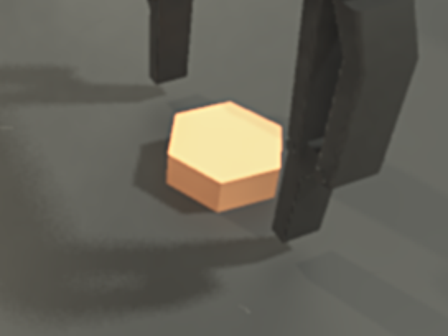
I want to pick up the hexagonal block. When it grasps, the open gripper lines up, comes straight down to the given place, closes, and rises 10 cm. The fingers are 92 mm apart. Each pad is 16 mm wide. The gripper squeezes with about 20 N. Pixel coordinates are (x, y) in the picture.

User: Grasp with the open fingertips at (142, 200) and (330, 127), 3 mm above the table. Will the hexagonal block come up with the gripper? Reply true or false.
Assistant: true
